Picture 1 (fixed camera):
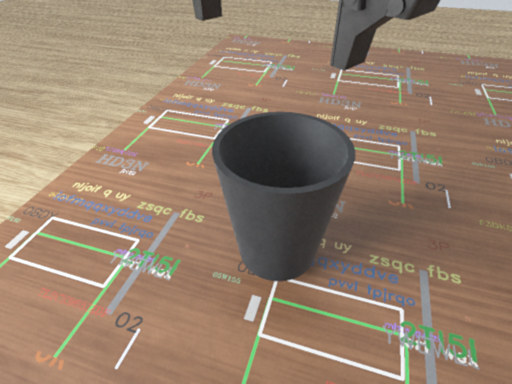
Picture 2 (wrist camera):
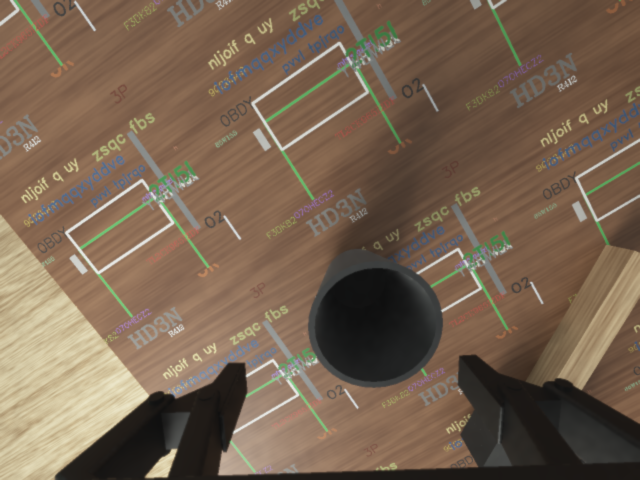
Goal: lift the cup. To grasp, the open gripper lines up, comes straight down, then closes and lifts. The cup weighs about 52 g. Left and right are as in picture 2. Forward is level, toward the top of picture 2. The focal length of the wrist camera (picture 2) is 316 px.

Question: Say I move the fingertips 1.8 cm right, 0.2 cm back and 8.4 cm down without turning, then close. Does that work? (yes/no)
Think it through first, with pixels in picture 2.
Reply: Open fingertips: [304, 300] and [428, 295]
Their height above the table: 4.4 cm
Way in: clear.
The fingers overlap it by 3.7 cm from their tips.
Width at the pads: 6.9 cm
Once gripped, the pads press on it about 10° from head-on.
Weight: about 52 g
Center of mass: [363, 297], 0.2 cm horizontally from the middle of where it's gripped
The pads can hold that.
Answer: yes

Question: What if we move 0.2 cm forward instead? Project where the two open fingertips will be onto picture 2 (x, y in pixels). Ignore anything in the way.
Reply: [246, 371] and [458, 364]

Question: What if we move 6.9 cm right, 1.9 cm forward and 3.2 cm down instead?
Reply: [409, 297] and [580, 291]
